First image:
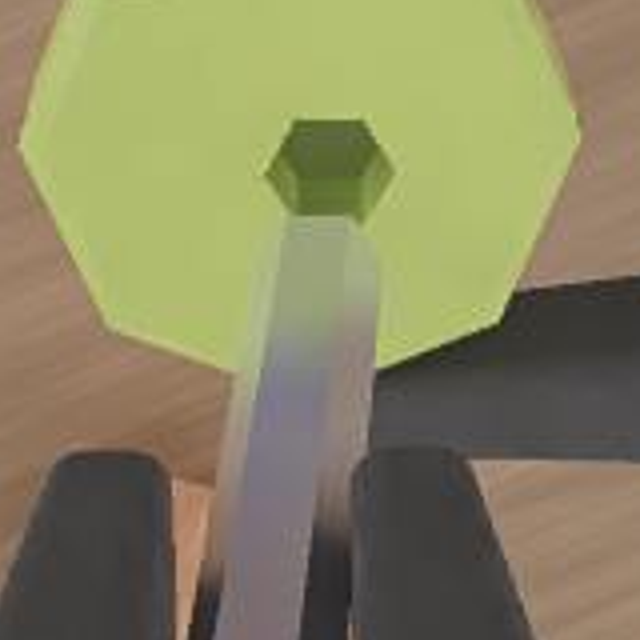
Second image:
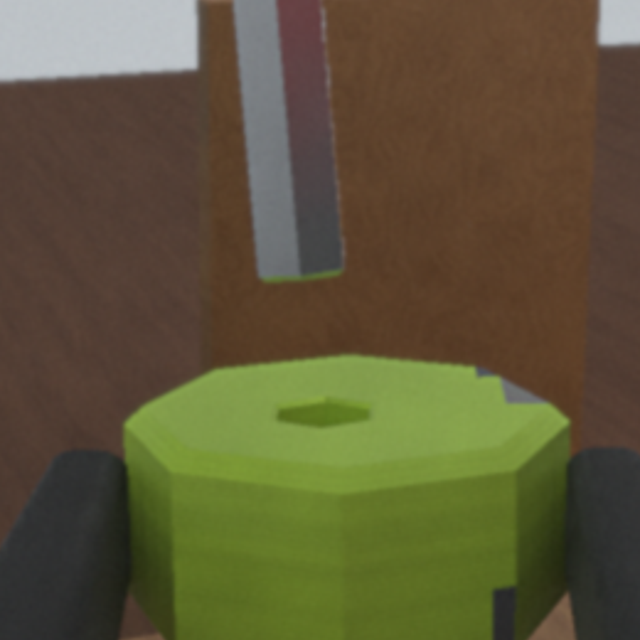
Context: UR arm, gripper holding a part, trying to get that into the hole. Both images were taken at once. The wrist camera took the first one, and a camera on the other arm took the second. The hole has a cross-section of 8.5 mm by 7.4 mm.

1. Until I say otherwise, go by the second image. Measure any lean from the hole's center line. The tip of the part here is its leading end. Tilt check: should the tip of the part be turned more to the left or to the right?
left
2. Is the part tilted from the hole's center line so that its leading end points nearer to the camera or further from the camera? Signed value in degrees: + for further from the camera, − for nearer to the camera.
-4
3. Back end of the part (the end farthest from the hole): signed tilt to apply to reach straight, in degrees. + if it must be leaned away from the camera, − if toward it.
-4°
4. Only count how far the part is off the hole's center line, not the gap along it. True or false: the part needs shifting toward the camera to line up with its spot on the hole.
True
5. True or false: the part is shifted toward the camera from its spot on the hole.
False
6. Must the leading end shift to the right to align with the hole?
Yes
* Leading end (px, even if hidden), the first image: (320, 262)
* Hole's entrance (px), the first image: (330, 175)
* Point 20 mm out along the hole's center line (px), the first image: (333, 297)
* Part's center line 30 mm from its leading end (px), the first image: (283, 523)
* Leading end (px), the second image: (302, 275)
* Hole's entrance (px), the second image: (322, 411)
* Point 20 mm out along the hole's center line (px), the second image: (319, 163)
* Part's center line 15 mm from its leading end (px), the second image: (286, 86)
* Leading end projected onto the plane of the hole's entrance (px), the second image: (304, 409)
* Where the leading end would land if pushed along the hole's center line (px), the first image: (319, 197)
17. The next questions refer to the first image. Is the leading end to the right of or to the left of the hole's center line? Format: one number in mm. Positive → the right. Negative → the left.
-0.7
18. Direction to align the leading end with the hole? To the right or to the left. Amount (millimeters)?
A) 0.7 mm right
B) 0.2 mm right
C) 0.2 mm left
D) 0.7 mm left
A
